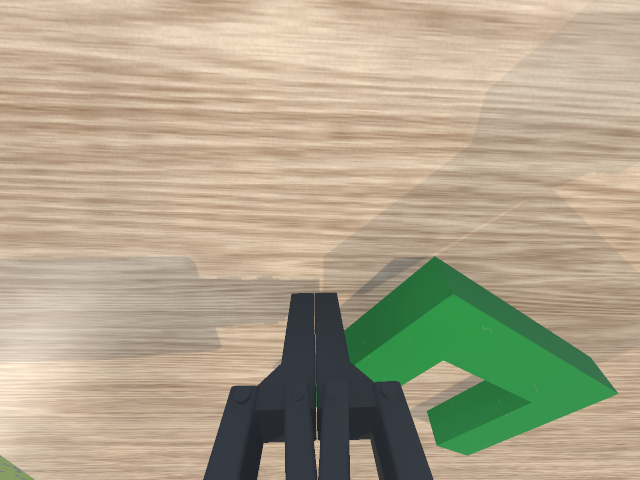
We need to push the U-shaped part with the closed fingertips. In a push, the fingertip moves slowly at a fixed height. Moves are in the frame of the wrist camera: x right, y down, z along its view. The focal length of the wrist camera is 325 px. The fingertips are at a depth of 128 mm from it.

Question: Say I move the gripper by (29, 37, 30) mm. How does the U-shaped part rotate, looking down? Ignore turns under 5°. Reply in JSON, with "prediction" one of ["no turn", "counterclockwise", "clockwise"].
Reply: {"prediction": "counterclockwise"}
